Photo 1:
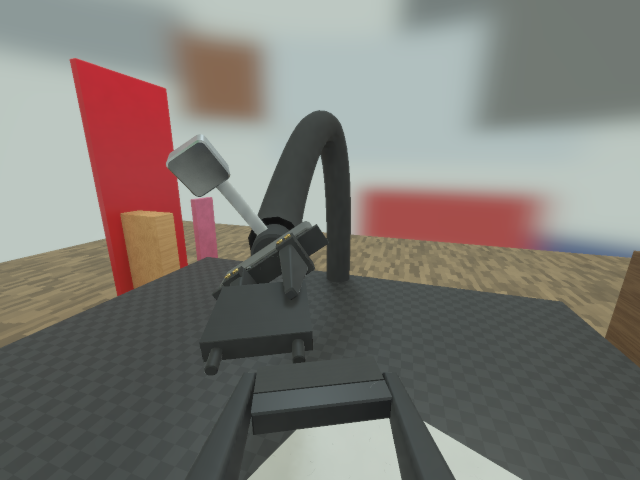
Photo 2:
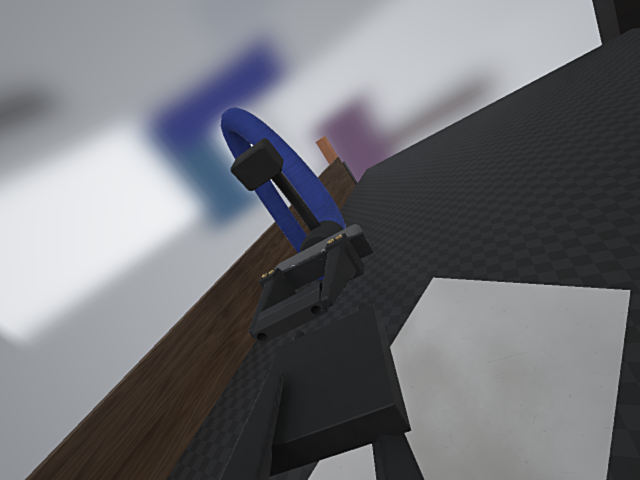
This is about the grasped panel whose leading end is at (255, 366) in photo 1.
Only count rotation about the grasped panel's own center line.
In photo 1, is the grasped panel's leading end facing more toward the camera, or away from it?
Toward
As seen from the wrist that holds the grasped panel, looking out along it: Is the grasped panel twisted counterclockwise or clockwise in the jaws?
Counterclockwise
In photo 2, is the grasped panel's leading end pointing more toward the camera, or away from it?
Away
